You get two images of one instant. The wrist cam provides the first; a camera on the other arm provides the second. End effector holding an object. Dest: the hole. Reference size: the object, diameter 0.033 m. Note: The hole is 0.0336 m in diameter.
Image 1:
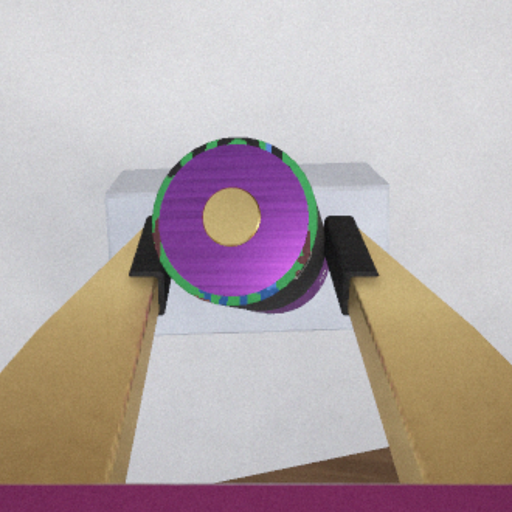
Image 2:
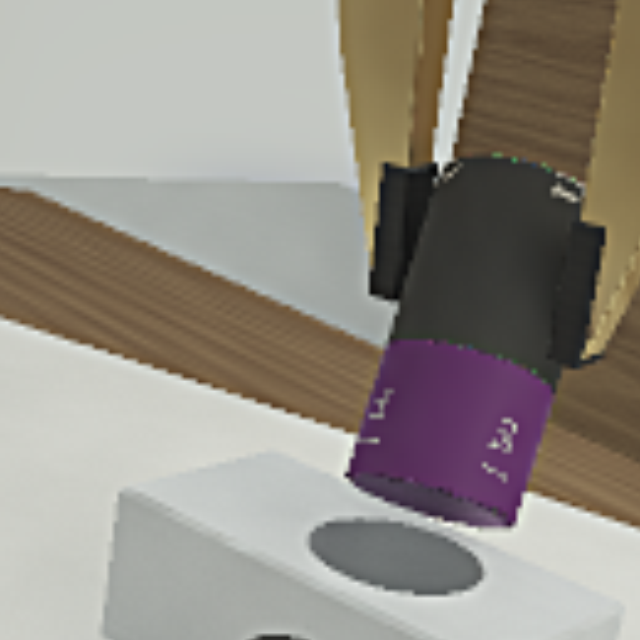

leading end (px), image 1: (273, 254)
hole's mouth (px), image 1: (268, 262)
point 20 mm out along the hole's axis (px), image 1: (273, 290)
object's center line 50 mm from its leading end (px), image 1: (242, 226)
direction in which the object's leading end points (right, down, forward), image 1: [0.19, 0.32, 0.93]
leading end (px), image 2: (428, 503)
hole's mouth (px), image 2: (396, 554)
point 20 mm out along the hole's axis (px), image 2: (418, 454)
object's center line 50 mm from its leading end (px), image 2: (506, 251)
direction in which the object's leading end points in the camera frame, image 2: [-0.30, 0.95, -0.05]
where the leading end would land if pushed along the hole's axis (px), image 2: (418, 549)
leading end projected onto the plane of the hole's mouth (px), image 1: (270, 242)
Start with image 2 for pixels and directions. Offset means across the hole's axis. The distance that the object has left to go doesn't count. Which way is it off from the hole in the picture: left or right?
Right
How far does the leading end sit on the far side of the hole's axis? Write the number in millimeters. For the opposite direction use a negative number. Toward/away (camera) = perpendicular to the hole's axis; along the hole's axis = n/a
5.2
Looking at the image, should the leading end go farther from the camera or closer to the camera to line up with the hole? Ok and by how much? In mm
closer, 5.2 mm
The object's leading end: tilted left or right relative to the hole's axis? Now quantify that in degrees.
left, 5°
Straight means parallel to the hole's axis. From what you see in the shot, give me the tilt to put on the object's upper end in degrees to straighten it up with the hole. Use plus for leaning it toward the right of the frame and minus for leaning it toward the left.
-5°
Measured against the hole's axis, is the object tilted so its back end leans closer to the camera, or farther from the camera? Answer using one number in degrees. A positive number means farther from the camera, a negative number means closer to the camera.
30
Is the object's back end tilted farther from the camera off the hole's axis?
yes
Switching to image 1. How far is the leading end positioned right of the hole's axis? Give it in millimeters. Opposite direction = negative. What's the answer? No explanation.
1.6
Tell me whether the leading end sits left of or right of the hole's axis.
right
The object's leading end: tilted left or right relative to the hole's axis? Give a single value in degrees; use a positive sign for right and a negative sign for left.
7
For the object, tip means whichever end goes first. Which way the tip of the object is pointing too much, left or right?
It points too much to the right.
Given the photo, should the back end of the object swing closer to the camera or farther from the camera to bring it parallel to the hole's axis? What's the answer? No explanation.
farther
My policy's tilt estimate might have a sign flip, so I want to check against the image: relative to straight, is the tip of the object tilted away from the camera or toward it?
The tip is tilted away from the camera.
